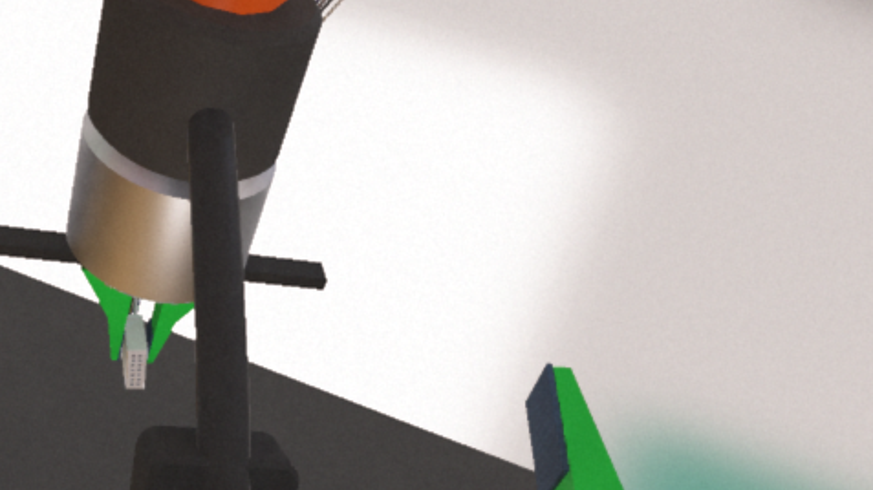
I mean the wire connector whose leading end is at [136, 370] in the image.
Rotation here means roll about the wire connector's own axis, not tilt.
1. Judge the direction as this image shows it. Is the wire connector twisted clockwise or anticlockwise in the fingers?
Anticlockwise
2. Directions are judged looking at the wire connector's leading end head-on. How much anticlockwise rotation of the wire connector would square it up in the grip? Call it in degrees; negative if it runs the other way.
-7.4
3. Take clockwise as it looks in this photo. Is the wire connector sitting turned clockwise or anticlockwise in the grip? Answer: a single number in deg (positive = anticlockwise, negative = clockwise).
+7.4
